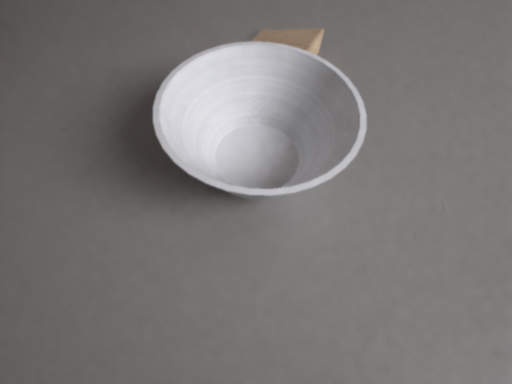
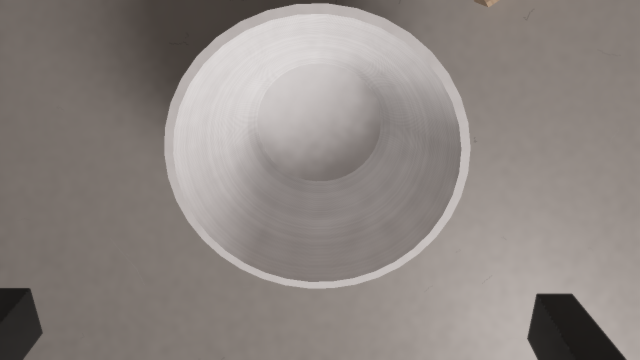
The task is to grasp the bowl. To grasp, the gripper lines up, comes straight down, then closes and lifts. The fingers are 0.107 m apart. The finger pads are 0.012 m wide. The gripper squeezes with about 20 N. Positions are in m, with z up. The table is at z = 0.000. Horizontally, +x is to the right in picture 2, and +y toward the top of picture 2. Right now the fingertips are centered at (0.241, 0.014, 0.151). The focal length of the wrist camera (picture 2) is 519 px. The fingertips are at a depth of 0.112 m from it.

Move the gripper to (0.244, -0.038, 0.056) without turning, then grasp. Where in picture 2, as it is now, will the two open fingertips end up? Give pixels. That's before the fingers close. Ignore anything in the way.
(185, 268) and (439, 270)

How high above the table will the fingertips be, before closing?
0.056 m

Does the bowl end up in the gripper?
No
